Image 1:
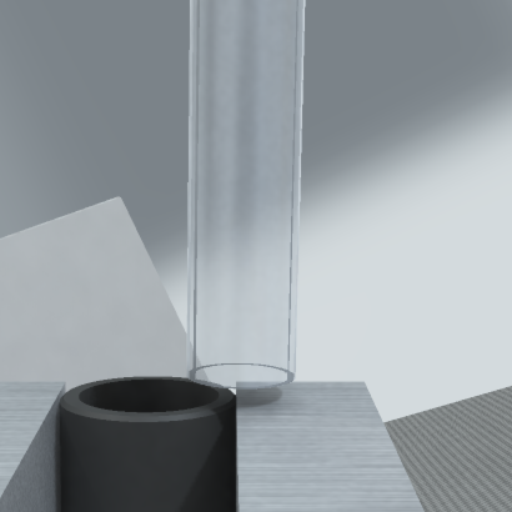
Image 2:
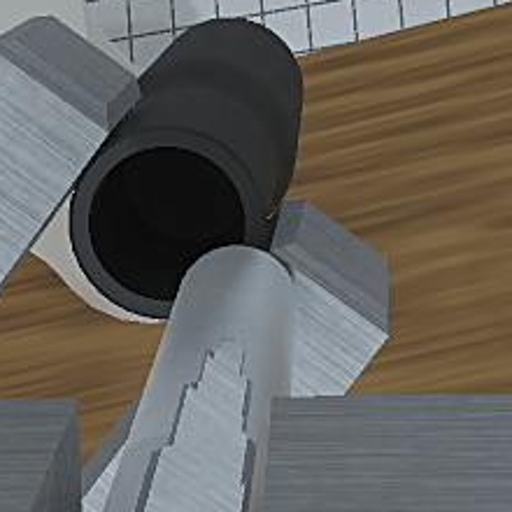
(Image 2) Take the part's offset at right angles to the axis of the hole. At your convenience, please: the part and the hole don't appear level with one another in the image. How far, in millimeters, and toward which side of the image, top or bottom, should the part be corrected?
Toward the top, 6.5 mm
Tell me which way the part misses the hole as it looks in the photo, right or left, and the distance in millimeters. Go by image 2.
Right, 6.0 millimeters
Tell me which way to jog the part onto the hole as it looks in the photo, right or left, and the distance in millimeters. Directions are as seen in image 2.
Left, 6.0 millimeters
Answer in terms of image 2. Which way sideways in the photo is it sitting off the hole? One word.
right
